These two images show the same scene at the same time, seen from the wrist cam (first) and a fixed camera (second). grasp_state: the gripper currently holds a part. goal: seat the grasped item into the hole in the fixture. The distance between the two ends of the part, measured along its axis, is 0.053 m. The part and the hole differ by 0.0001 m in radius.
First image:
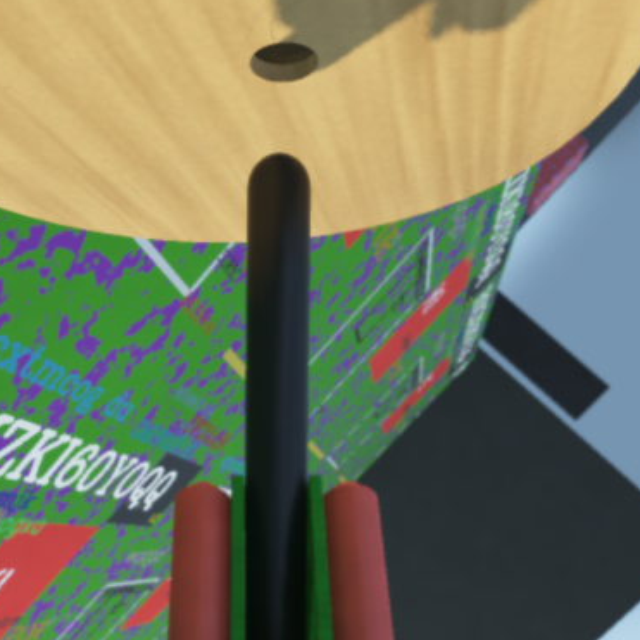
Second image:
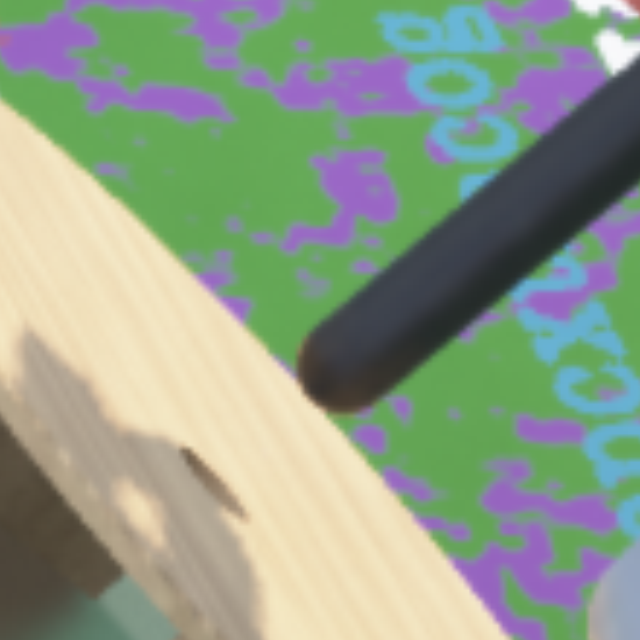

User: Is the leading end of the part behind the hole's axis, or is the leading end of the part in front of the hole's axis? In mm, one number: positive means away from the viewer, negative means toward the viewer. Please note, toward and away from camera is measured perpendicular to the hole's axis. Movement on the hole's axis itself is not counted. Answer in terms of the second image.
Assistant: 1
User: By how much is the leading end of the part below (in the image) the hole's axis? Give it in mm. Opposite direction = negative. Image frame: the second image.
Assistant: 0
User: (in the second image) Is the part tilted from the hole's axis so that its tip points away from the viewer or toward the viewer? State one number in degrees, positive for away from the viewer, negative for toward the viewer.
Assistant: 2
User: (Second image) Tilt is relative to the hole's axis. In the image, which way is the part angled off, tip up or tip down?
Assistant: Tip up
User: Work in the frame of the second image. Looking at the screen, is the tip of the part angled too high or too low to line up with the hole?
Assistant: Too high
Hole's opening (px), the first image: [283, 63]
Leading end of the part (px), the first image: [279, 156]
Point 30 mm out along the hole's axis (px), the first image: [282, 382]
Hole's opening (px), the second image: [213, 483]
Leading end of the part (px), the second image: [307, 397]
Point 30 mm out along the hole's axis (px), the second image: [566, 170]
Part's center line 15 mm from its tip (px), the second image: [486, 247]
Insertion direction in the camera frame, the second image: [-0.72, 0.63, 0.29]
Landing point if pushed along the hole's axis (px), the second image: [214, 479]
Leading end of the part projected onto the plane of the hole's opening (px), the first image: [279, 69]
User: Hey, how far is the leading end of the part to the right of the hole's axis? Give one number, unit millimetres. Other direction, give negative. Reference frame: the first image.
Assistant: 0
